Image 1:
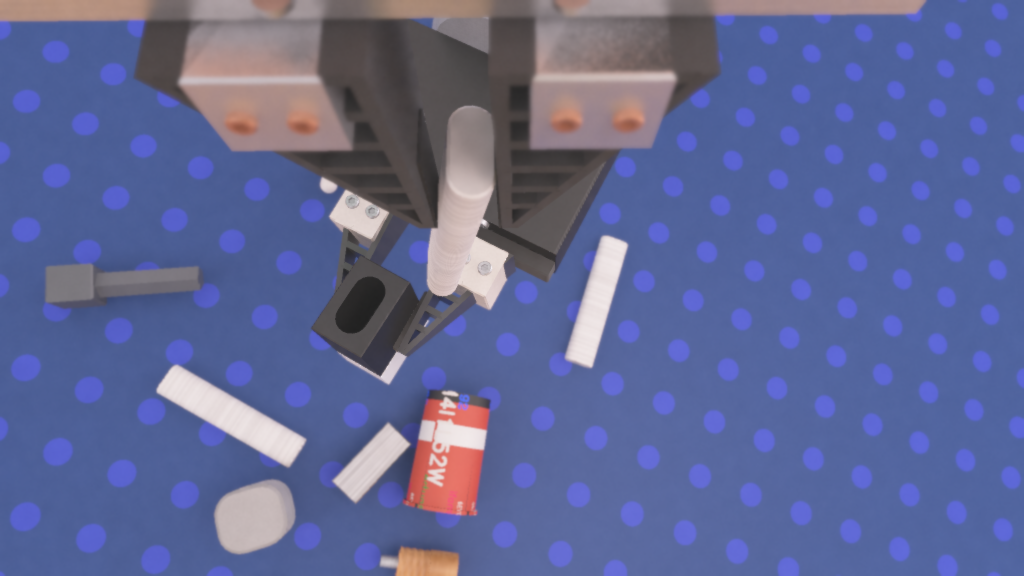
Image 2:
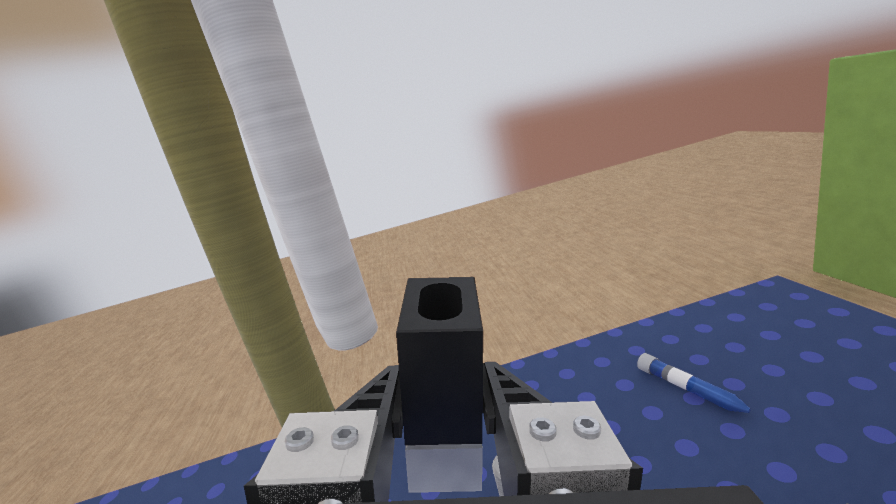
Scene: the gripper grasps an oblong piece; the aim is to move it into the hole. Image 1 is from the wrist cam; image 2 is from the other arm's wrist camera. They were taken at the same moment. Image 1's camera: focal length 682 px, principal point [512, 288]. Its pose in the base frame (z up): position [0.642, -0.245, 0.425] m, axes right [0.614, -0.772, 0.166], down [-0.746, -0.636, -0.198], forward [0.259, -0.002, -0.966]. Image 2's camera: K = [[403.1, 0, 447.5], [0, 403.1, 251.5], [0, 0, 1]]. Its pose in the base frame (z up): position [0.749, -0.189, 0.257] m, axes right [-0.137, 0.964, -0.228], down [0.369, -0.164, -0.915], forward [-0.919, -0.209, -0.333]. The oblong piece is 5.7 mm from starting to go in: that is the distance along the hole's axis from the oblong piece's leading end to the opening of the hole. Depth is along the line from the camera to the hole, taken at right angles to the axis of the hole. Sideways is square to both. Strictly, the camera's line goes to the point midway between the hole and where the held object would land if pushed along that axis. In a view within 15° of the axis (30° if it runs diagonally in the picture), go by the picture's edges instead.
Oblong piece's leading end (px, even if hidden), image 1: [442, 267]
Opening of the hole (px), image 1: [360, 304]
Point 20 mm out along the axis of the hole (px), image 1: [344, 284]
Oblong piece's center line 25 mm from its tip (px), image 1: [448, 244]
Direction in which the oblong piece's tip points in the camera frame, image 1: [-0.16, 0.22, 0.96]
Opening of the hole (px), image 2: [440, 299]
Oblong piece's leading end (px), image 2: [346, 327]
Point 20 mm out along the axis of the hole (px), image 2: [437, 220]
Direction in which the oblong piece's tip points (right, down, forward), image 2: [0.21, 0.91, 0.35]
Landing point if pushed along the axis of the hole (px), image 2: [349, 353]
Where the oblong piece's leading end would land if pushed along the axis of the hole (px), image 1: [444, 273]

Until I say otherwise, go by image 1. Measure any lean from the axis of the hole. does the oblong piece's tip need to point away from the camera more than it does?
no

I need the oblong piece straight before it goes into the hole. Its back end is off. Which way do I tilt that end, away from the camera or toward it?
Away from the camera.

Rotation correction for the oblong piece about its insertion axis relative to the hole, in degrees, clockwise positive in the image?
+30

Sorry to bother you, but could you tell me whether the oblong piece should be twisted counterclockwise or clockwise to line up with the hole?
Clockwise

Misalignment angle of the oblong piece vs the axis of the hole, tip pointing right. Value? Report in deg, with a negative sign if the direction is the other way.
-6

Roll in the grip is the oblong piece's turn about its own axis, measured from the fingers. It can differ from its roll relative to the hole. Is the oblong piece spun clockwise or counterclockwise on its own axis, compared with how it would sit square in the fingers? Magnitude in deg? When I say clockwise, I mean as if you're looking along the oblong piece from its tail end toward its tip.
0°
